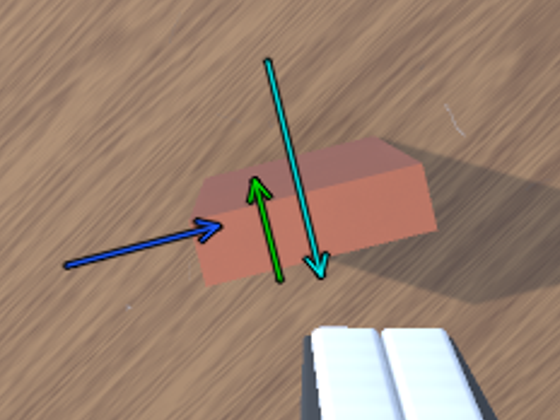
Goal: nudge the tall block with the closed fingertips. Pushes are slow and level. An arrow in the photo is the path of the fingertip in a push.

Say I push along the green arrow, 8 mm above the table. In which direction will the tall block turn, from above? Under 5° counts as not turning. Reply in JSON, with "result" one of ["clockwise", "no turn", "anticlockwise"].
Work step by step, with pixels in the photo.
The push goes from (280, 280) to (254, 180).
In the photo, it goes mostly up.
The center of mass is at (302, 199). Projected to the push's height, it's at (296, 185).
The push's line passes left of the center of mass.
Pushing up, left of the center of mass, turns it clockwise.
Answer: {"result": "clockwise"}
